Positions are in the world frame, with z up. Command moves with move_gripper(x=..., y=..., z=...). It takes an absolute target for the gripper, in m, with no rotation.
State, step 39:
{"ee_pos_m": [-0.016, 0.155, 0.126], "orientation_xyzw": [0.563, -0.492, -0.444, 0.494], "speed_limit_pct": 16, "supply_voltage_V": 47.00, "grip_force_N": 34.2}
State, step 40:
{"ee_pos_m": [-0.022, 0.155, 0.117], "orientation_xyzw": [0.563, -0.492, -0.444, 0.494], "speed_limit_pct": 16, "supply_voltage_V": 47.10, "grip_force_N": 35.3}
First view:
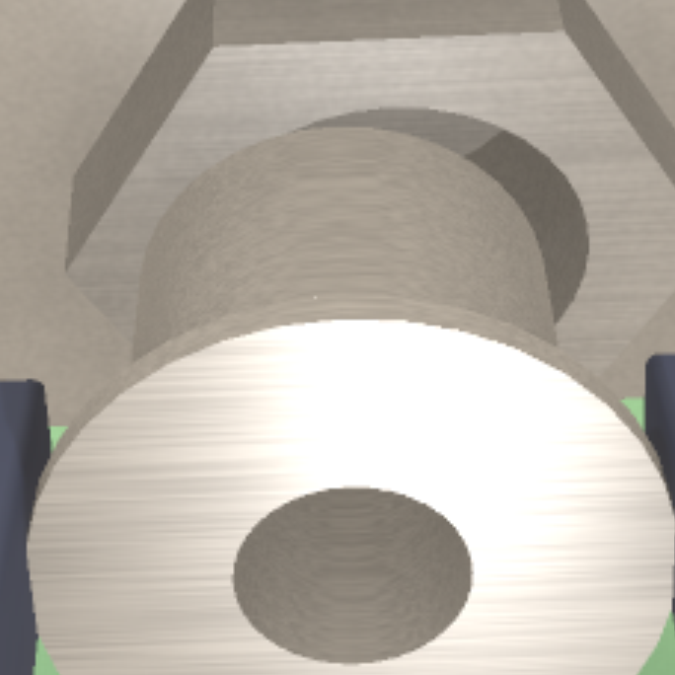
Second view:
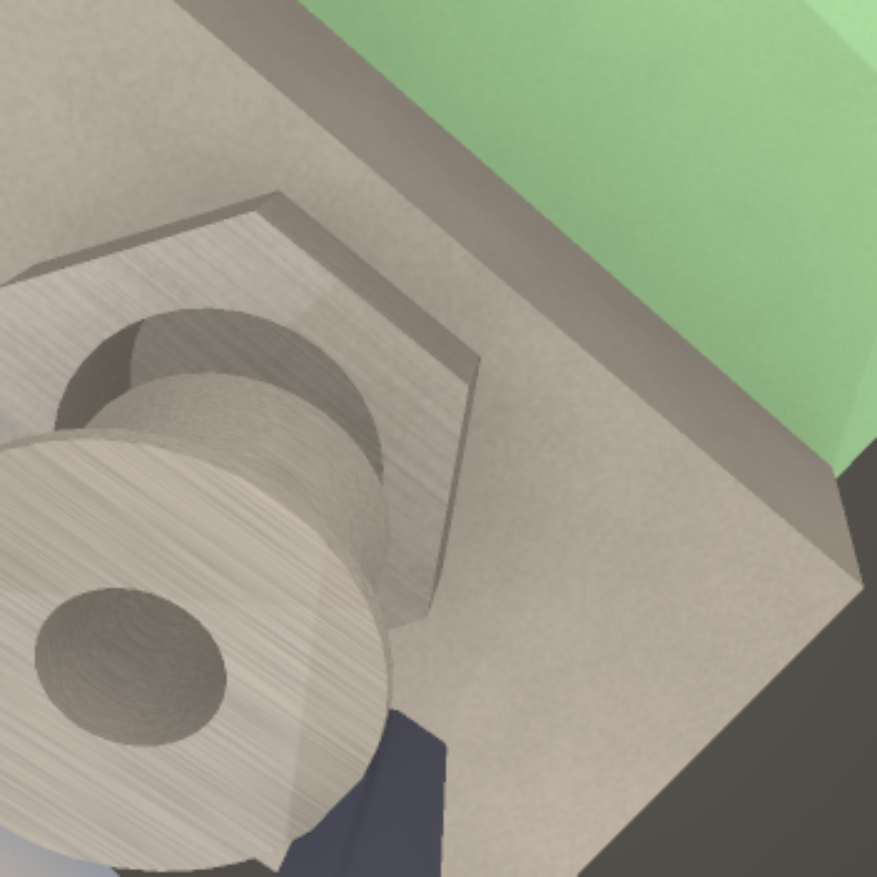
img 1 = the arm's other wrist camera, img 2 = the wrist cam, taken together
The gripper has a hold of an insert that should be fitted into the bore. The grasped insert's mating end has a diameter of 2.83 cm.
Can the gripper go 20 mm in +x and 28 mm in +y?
move_gripper(x=-0.002, y=0.183, z=0.117)
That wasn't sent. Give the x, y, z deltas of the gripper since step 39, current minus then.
[-0.006, 0.000, -0.009]
